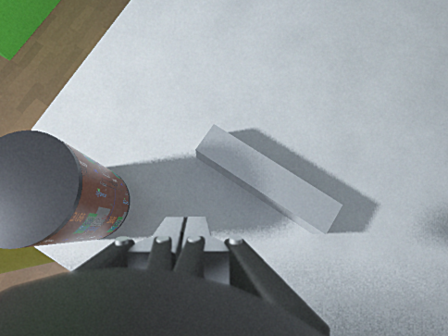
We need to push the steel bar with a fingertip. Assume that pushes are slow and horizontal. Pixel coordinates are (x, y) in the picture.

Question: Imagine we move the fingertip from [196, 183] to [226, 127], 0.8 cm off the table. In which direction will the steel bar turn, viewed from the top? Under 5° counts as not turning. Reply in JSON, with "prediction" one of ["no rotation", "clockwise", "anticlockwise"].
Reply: {"prediction": "clockwise"}
